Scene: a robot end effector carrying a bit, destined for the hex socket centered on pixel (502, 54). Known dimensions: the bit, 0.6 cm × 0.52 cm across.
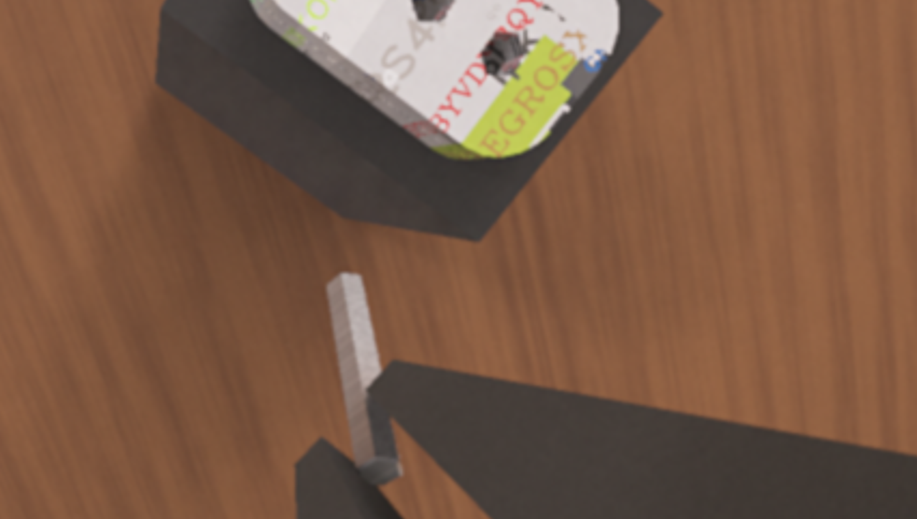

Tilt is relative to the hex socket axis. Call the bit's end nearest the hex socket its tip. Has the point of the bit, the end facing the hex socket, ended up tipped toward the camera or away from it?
Away from it

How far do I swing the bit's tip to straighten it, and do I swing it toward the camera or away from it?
4°, toward the camera

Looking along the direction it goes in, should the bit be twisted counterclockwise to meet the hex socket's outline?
Yes.

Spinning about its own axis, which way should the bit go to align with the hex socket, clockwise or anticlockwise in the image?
It should go anticlockwise.

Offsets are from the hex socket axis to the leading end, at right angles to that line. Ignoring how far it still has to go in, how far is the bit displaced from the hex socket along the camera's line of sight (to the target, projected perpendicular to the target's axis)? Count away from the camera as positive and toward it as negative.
-20 mm

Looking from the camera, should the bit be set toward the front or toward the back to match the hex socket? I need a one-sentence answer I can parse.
It should be set toward the back.

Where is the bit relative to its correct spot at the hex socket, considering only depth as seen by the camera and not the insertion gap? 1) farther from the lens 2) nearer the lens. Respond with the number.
2

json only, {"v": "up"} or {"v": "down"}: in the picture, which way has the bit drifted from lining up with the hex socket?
{"v": "down"}

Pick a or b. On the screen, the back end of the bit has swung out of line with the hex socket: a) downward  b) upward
a

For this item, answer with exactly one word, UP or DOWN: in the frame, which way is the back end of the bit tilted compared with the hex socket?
DOWN

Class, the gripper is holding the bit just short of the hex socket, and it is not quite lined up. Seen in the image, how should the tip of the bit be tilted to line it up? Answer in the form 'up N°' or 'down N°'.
down 28°
